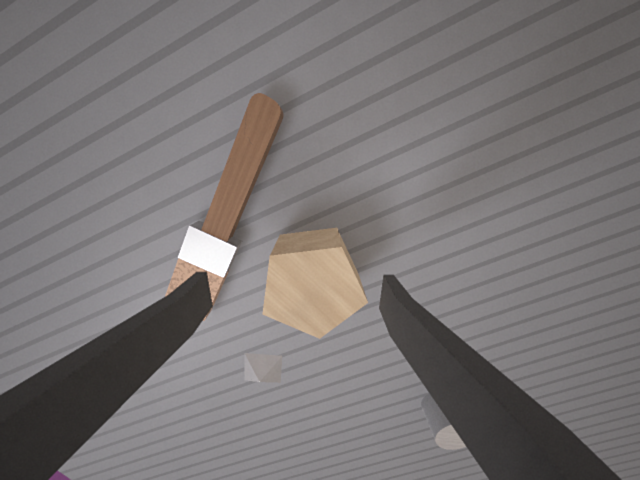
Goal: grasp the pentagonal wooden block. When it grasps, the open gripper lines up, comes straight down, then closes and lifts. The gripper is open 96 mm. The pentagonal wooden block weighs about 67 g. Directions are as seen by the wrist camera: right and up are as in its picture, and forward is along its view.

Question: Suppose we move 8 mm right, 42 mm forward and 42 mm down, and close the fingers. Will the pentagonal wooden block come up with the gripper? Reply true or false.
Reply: false

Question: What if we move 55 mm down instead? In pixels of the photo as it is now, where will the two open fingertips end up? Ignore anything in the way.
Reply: (210, 387) and (381, 389)

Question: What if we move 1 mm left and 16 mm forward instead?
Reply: (220, 284) and (372, 286)
